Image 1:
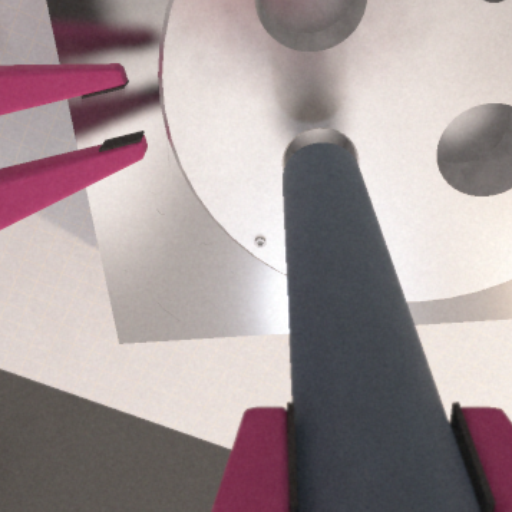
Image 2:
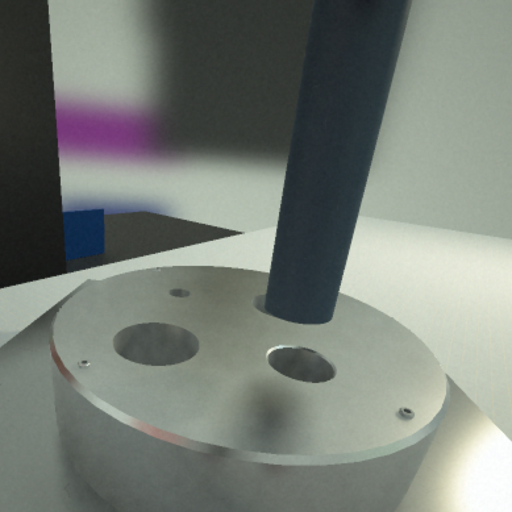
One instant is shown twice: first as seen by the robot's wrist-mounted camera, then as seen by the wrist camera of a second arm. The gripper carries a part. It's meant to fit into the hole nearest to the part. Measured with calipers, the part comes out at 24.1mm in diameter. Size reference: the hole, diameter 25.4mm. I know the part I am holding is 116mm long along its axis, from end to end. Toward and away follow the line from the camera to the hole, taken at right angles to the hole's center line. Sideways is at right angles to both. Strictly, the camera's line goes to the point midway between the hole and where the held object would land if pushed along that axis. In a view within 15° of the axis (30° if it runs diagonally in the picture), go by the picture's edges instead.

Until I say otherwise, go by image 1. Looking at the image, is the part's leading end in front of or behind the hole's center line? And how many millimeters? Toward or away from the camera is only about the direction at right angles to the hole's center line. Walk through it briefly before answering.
Image 1: tip at [321, 178], hole at [320, 163]
Image 2: tip at [297, 310], hole at [300, 362]
Let g be the gap along the axis, d the offset away from image 1's camera, and s the offset to the right in image 1
s ≈ -0.5 mm
In image 1 it looks 4.7 mm out along the axis: 0.45 g + 0.89 d = 4.7
In image 2 it looks 18.0 mm out along the axis: 0.87 g + 0.17 d + 0.45 s = 18.0
Solving: g = 22.1 mm, d = -5.9 mm
Answer: In front, 5.9 mm
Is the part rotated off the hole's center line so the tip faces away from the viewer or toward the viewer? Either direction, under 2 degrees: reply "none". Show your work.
Tip at [321, 178]
50 mm back along its center line: [341, 284]
If it were straight, that would be at [339, 288]
The difference has a component of 4.1 px toward the viewer
At about 3.79 px/mm, that's 4.1 / 3.79 = 1.1 mm
Its rear end leans asin(1.1 / 50) = 1° that way, so its tip points away from the viewer
Answer: none
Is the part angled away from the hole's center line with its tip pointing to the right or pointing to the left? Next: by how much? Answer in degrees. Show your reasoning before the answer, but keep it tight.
Tip at [321, 178]
50 mm back along its center line: [341, 284]
If it were straight, that would be at [339, 288]
The difference has a component of 2.8 px to the right
At about 4.58 px/mm, that's 2.8 / 4.58 = 0.6 mm
Its rear end leans asin(0.6 / 50) = 1° that way, so its tip points to the left
Answer: Left, 1 degree
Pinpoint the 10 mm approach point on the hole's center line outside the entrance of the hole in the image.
[322, 176]
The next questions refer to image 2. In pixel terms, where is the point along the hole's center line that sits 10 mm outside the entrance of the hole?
[306, 340]
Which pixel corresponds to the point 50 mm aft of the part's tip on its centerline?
[328, 160]
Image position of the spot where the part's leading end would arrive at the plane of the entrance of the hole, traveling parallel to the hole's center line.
[285, 361]
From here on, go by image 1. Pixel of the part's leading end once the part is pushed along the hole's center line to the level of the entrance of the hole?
[316, 148]
